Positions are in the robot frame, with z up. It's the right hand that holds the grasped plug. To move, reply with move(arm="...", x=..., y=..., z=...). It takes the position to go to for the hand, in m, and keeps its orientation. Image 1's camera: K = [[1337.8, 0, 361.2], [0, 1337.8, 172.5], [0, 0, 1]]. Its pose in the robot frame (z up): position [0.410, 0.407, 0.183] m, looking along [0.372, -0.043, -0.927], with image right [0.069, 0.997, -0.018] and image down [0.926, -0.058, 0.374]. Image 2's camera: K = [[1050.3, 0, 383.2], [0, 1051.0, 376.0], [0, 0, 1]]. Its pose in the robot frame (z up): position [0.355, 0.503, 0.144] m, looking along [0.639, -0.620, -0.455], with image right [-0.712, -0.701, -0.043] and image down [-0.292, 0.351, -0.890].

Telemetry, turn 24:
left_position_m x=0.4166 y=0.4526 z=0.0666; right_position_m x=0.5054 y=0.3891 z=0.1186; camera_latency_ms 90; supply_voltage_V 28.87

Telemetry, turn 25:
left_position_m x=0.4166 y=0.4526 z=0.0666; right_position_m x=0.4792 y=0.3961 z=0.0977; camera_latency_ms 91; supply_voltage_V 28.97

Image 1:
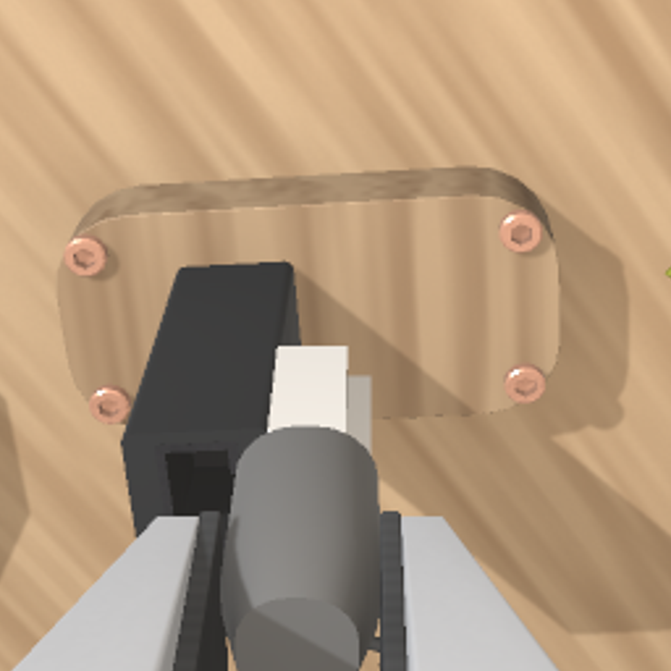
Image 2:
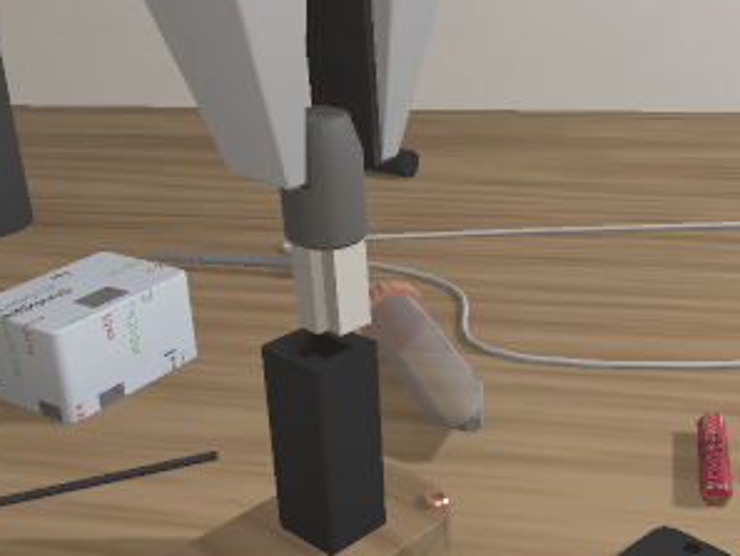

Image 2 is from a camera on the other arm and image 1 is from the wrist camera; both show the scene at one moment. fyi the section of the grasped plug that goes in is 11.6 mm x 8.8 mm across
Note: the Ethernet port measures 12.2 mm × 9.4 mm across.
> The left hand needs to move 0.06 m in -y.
move(arm="left", x=0.4166, y=0.3926, z=0.0666)
